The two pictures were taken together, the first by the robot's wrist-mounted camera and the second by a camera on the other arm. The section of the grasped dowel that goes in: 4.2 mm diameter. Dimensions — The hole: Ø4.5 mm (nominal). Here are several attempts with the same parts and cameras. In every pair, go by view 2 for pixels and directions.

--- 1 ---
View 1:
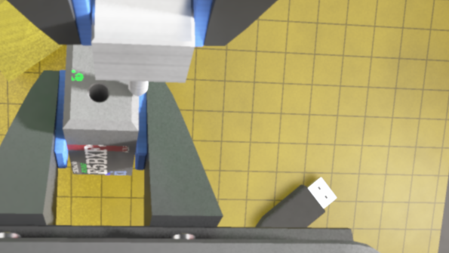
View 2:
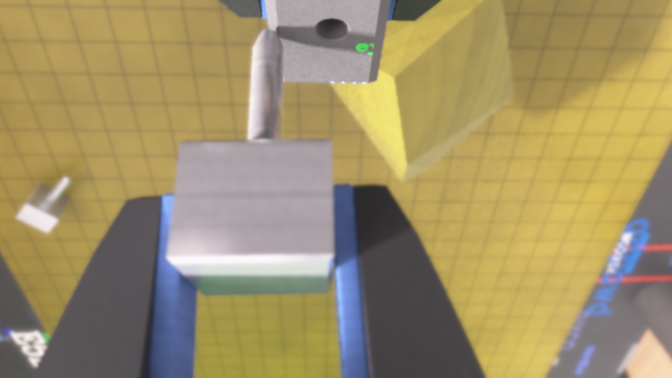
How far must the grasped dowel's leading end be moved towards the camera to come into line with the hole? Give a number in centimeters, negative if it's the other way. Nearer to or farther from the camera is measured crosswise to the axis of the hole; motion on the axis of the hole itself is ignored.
0.1
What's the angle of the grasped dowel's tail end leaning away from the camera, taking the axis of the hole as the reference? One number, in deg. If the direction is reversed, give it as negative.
-1
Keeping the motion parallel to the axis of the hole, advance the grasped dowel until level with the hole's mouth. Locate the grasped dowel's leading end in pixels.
x=269, y=30
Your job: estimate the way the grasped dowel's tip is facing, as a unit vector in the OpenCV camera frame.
[-0.03, -0.90, 0.43]

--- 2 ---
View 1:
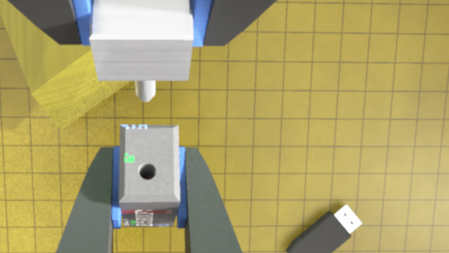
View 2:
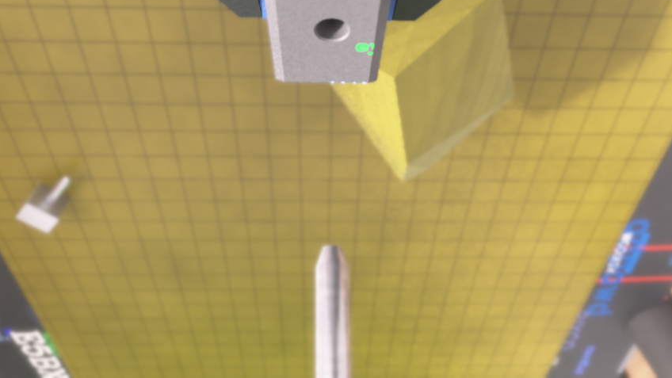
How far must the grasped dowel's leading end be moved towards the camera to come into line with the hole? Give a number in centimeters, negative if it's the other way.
0.8
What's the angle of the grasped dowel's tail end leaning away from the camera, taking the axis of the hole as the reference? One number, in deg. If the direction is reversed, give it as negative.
2
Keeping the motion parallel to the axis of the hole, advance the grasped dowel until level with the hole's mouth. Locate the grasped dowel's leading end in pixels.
x=333, y=66
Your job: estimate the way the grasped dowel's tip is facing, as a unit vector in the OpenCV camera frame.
[-0.02, -0.93, 0.38]
